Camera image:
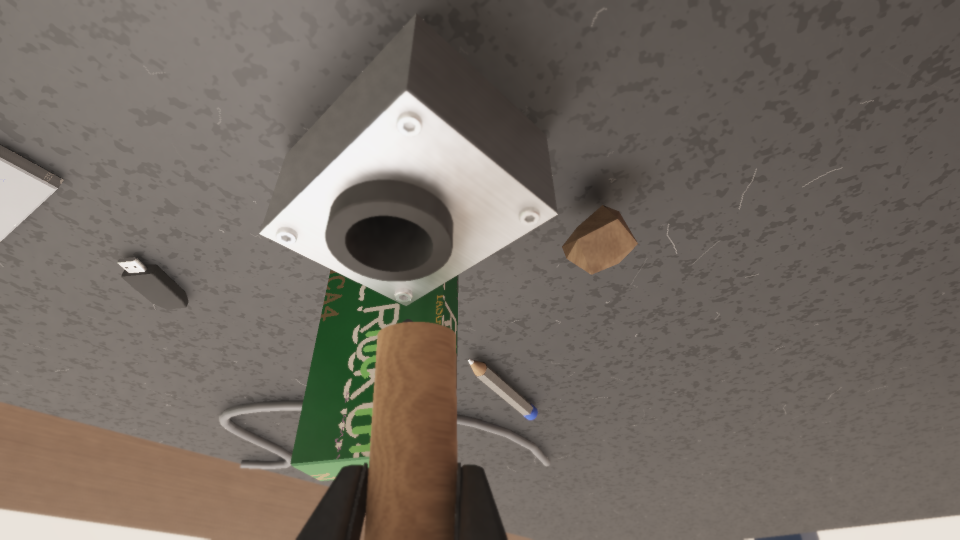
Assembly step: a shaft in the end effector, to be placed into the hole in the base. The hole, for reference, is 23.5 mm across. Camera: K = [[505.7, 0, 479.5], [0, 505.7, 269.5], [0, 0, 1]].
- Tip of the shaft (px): (417, 336)
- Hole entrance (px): (389, 245)
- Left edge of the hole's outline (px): (344, 241)
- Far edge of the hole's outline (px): (388, 271)
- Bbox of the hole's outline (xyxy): [344, 215, 433, 271]
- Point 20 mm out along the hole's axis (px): (381, 308)
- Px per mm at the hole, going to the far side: 2.4
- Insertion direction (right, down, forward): [-0.01, -0.80, 0.60]
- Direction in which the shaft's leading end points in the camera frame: [-0.03, -0.88, 0.47]
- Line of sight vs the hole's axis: 51°
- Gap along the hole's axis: 13.7 mm
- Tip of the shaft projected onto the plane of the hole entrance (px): (419, 297)
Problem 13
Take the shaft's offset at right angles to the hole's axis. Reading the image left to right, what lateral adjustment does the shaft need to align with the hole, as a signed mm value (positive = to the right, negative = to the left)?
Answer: -10.0 mm
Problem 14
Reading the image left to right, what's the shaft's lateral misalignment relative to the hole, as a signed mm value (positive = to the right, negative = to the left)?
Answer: +10.0 mm
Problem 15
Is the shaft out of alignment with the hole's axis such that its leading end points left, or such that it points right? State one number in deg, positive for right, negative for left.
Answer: -3
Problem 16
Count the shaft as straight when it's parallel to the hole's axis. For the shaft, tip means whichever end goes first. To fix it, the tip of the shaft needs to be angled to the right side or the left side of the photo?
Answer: It needs to be angled to the right side.
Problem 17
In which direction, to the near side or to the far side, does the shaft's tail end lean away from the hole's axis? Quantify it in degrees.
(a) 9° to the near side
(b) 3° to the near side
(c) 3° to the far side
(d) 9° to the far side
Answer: d
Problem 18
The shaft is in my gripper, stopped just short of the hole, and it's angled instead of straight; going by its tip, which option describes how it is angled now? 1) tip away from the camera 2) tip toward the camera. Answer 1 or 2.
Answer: 2
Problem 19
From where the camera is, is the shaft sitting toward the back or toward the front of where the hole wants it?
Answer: back
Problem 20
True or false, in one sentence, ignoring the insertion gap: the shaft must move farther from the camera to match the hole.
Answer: False, it must not move farther from the camera.
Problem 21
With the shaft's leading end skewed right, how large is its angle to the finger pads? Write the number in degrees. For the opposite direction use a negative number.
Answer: -2
